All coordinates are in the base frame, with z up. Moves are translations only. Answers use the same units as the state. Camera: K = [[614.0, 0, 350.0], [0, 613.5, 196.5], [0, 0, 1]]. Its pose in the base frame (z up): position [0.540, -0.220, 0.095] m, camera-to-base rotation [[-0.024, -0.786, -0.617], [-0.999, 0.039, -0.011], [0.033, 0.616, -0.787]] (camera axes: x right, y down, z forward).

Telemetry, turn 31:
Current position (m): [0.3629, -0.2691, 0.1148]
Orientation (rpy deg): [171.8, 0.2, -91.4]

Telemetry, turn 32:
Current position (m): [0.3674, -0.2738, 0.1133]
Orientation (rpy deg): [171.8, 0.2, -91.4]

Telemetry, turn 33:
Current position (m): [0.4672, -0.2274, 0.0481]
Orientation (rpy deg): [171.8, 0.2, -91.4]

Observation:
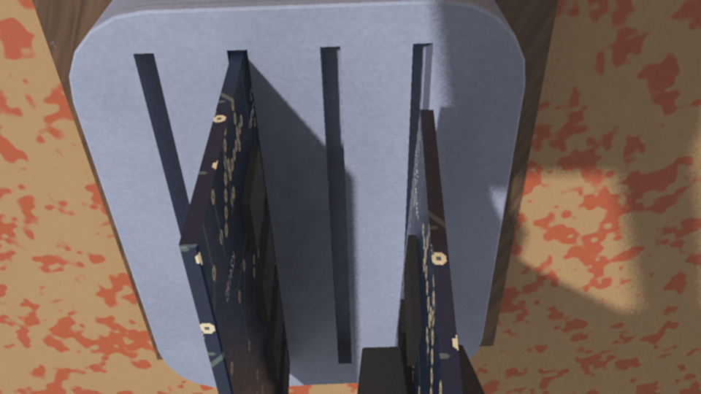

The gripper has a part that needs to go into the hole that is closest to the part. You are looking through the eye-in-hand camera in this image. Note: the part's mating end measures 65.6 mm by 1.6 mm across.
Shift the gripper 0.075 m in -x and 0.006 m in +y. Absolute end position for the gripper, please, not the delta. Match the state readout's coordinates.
[0.3922, -0.2214, 0.0481]
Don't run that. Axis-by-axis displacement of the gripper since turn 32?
[0.0998, 0.0464, -0.0652]
